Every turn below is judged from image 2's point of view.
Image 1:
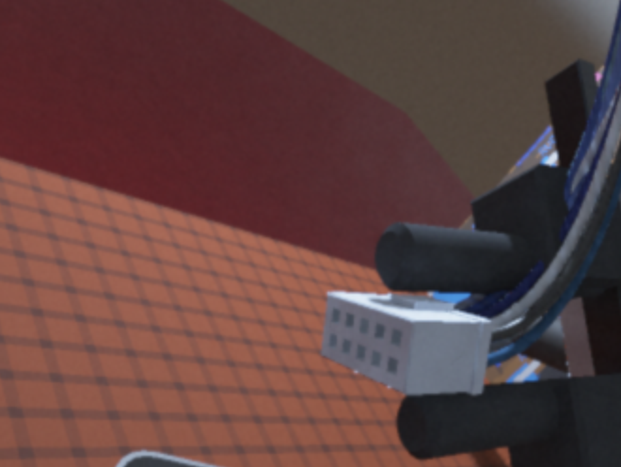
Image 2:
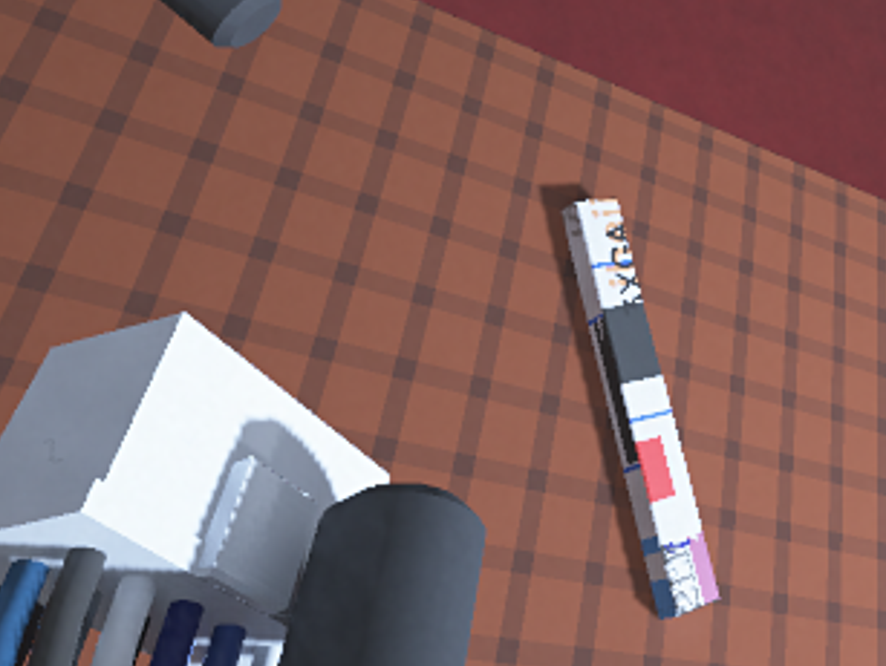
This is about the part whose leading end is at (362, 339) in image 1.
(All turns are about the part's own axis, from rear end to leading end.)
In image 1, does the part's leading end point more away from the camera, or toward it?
toward

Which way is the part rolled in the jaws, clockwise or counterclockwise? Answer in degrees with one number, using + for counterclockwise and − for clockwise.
+24
